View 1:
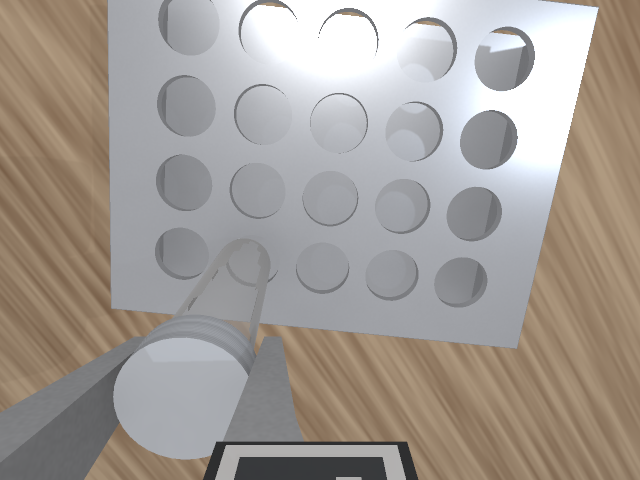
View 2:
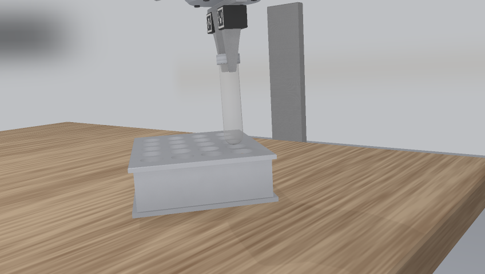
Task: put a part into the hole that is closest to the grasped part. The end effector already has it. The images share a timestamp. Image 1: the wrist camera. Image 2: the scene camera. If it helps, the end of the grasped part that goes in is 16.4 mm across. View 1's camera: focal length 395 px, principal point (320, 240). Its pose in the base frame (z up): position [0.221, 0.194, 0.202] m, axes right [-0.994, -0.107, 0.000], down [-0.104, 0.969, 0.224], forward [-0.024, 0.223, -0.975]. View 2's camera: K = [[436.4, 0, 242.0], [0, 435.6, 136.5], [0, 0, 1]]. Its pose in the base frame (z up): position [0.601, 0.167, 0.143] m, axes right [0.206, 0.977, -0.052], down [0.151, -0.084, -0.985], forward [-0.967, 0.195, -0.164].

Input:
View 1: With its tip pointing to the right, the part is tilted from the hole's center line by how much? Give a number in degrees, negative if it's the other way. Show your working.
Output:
Tip at (247, 257)
50 mm back along its center line: (218, 322)
If it were straight, that would be at (203, 322)
The difference has a component of 15.1 px to the right
At about 4.84 px/mm, that's 15.1 / 4.84 = 3.1 mm
Its tail end leans asin(3.1 / 50) = 4° that way, so its tip points to the left
So: -4
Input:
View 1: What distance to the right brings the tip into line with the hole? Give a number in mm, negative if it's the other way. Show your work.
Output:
Tip at (247, 257), hole at (252, 261)
Gap along the axis ≈ 1.8 mm
Pushed straight in, it lands at (248, 256)
Its miss has a component of 4.3 px to the left
Scale that way ≈ 2.99 px/mm
Offset = 4.3 / 2.99 = 1.4 mm
So: +1.4
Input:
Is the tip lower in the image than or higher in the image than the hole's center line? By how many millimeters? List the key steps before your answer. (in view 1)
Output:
Tip at (247, 257), hole at (252, 261)
Gap along the axis ≈ 1.8 mm
Pushed straight in, it lands at (248, 256)
Its miss has a component of 5.1 px toward the top of the picture
Scale that way ≈ 2.88 px/mm
Offset = 5.1 / 2.88 = 1.8 mm
So: higher, 1.8 mm
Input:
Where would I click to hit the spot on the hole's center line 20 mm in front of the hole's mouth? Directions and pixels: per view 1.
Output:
(240, 280)
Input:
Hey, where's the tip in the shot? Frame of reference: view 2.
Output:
(234, 144)
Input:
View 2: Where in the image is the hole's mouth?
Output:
(235, 146)
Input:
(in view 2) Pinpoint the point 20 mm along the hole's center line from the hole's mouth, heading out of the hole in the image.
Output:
(234, 123)
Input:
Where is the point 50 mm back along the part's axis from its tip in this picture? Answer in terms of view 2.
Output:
(230, 85)
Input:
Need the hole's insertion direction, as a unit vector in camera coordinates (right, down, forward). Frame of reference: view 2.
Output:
[0.05, 0.99, 0.16]
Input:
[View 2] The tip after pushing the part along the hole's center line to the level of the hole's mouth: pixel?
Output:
(234, 146)
